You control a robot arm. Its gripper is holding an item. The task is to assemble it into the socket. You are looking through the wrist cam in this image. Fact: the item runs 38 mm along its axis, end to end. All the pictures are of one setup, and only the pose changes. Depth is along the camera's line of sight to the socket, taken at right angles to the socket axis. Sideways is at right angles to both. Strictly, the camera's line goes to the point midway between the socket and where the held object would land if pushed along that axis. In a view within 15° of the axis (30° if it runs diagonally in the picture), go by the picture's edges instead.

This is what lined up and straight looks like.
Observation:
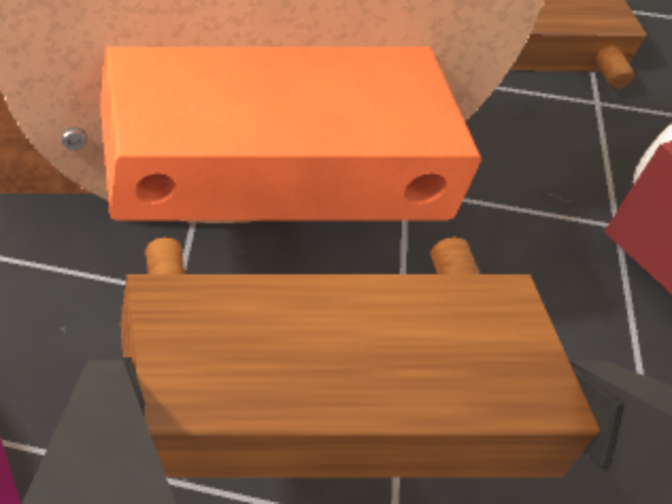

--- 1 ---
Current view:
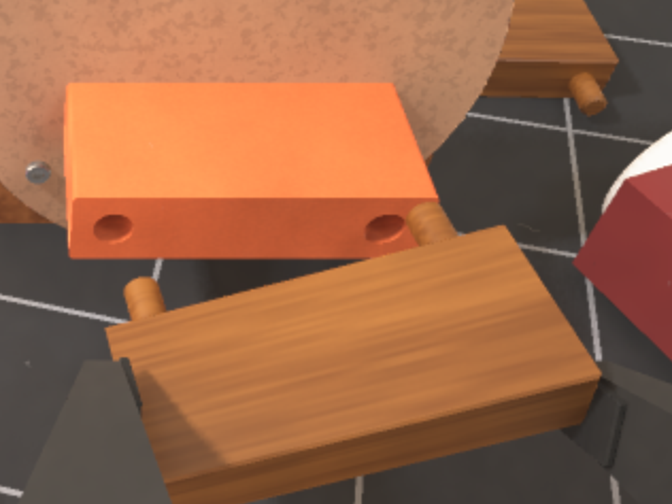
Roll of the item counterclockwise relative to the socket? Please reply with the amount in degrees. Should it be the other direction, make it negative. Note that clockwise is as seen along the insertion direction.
14
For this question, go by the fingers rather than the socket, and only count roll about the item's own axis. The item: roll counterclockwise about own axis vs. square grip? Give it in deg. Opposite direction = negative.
14
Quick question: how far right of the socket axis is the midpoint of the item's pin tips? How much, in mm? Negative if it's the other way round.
4
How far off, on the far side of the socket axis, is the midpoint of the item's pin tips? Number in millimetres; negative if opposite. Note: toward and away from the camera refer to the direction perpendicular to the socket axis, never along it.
-2
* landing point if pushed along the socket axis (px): (270, 213)

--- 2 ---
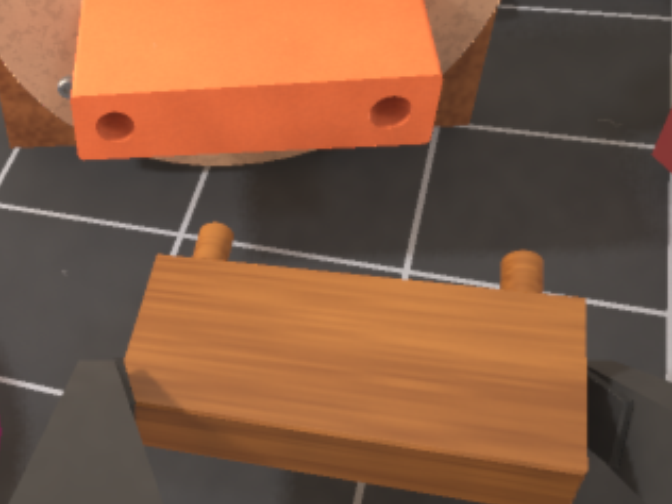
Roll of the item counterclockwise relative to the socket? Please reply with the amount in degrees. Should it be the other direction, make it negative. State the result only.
2
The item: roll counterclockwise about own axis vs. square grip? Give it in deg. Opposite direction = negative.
12
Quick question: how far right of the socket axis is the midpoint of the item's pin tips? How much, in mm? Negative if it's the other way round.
15
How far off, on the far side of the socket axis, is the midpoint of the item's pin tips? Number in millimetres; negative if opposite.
8
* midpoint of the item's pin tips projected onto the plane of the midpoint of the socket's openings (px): (348, 145)

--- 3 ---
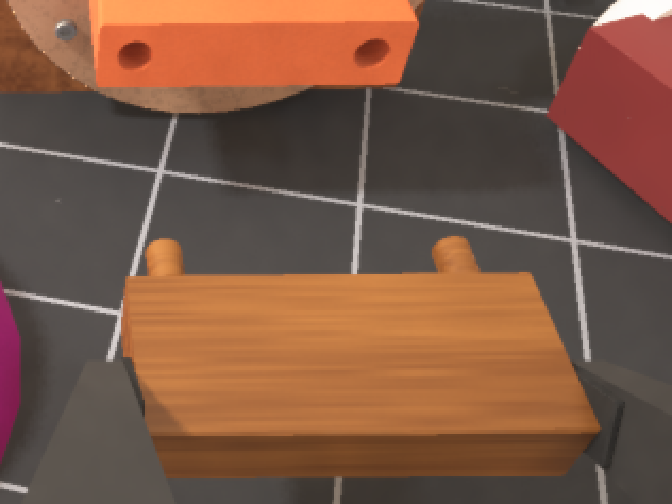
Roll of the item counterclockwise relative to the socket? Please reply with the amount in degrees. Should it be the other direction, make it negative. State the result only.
0
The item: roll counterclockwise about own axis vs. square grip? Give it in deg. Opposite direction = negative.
1
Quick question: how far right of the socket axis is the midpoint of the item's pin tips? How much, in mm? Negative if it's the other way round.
0
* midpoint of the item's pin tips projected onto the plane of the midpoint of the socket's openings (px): (255, 55)

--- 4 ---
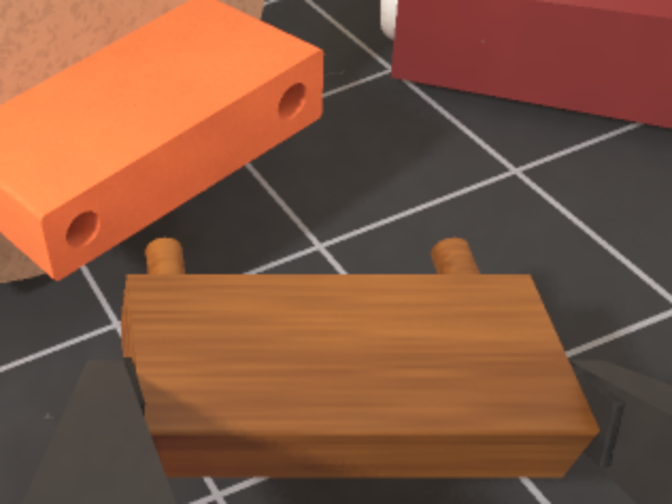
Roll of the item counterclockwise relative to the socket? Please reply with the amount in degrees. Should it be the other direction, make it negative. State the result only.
-10
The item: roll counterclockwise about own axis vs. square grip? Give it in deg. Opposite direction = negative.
0
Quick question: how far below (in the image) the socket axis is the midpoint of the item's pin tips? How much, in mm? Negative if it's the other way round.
1
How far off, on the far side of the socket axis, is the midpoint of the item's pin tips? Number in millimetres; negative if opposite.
8
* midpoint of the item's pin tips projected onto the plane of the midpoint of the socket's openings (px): (211, 186)

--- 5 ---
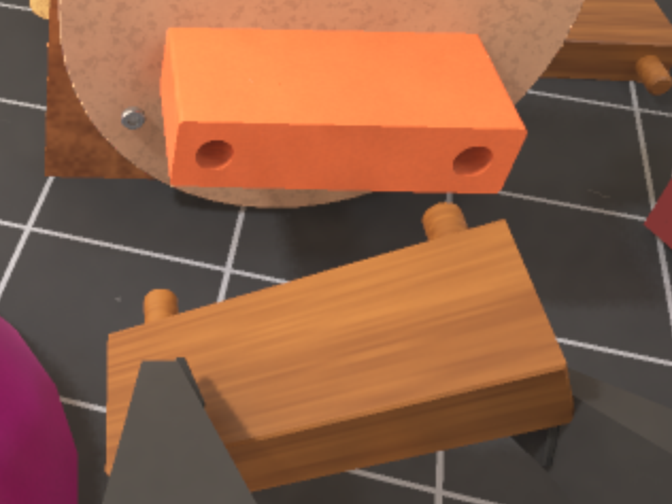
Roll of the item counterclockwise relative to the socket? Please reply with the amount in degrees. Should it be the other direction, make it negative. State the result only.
27
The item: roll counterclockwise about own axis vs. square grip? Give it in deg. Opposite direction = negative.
27
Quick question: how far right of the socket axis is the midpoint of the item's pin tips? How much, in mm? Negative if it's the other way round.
-11
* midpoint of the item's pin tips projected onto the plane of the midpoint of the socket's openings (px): (272, 161)

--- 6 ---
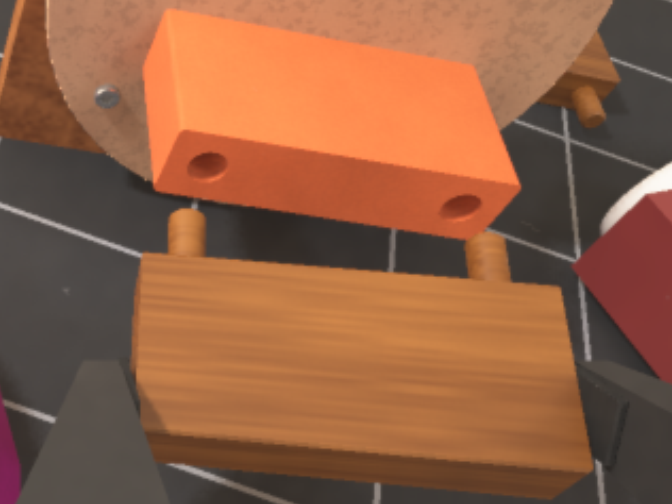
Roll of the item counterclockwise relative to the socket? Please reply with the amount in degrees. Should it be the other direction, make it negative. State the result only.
12
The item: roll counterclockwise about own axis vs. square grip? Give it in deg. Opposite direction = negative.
0
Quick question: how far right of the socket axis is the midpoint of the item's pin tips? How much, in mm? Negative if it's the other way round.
-2
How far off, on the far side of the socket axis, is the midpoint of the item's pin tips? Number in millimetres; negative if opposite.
-6
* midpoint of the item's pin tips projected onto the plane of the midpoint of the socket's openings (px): (319, 165)
